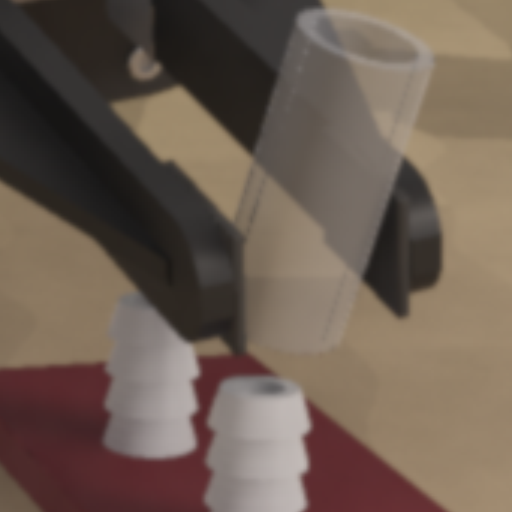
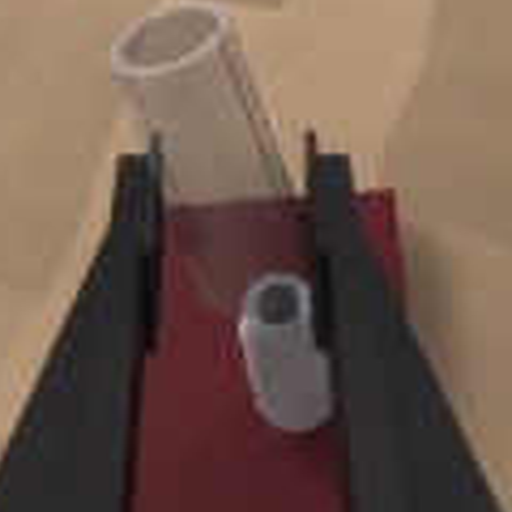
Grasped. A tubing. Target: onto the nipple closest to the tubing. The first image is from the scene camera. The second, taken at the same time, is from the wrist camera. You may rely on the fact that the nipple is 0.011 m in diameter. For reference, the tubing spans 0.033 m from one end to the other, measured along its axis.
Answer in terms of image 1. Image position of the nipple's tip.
(260, 387)
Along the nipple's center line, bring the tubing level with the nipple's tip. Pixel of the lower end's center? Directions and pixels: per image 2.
(266, 308)
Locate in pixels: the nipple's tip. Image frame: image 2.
(277, 304)
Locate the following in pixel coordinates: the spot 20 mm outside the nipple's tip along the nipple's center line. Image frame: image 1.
(269, 206)
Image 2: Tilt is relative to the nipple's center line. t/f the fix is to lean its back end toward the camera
true
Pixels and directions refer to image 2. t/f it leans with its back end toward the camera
false
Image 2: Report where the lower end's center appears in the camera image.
(257, 272)
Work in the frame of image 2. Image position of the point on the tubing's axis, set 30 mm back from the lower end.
(178, 61)
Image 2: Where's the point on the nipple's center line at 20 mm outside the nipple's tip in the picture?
(252, 197)
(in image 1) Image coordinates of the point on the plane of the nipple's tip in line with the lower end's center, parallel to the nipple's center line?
(270, 385)
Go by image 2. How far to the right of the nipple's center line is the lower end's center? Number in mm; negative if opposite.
-1.5
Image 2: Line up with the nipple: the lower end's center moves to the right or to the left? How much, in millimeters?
right, 1.5 mm
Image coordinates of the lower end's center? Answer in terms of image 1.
(274, 321)
